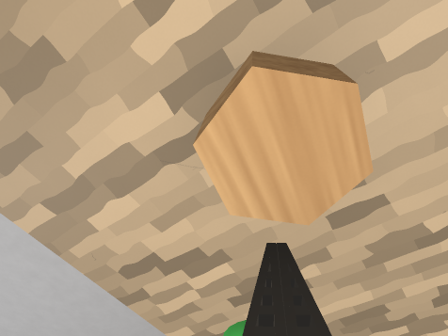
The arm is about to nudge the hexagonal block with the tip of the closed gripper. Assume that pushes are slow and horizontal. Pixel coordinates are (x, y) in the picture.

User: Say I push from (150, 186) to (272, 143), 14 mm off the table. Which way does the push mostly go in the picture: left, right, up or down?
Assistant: right

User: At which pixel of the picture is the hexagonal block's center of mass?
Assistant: (281, 139)

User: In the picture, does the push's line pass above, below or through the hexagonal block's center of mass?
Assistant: Through it

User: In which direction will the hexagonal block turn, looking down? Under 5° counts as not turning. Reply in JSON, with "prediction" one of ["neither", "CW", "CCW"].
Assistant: {"prediction": "neither"}
